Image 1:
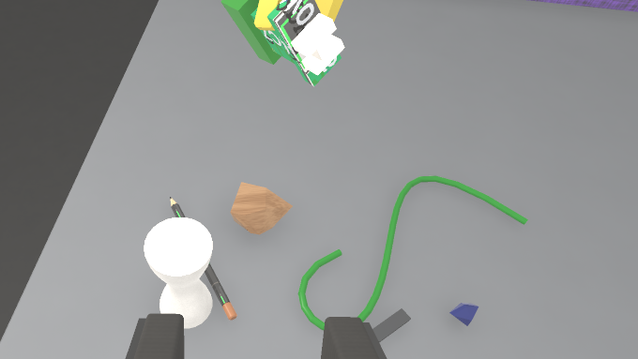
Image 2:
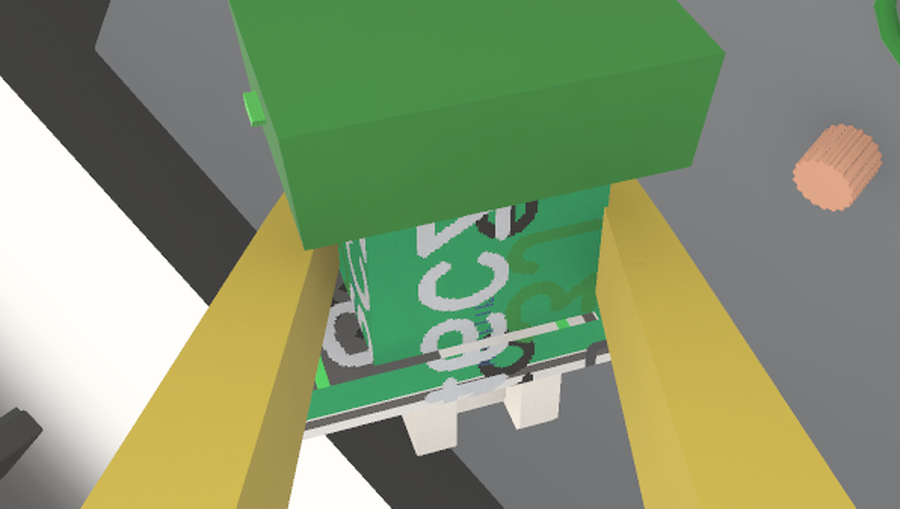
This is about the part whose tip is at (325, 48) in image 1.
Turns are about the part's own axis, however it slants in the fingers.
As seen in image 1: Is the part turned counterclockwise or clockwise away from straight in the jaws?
Clockwise
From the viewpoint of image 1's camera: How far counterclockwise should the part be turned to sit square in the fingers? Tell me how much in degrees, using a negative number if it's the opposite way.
18
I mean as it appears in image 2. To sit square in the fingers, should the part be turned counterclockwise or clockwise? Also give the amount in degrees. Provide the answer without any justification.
Clockwise, 18°
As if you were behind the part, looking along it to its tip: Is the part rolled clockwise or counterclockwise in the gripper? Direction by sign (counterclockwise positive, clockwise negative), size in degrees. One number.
18
